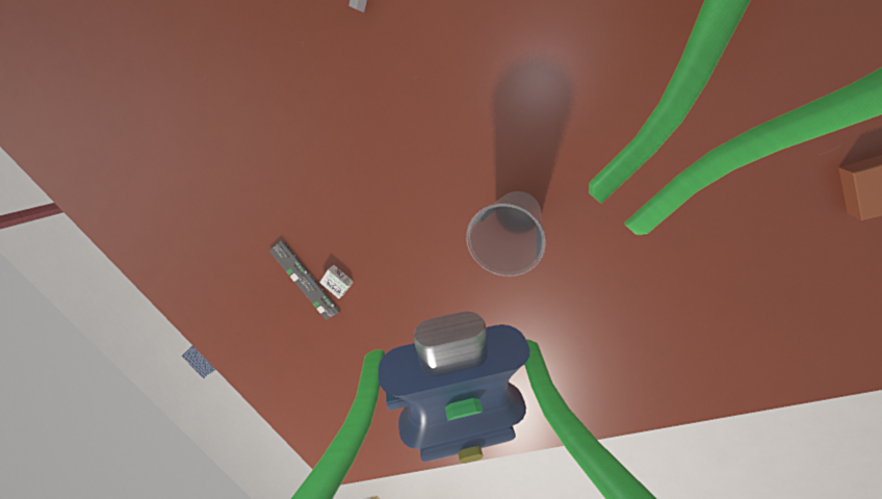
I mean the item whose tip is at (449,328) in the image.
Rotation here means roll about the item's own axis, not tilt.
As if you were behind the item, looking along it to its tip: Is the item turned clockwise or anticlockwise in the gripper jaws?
Clockwise

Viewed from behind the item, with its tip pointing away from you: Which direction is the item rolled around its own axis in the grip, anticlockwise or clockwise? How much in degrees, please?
Clockwise, 8°
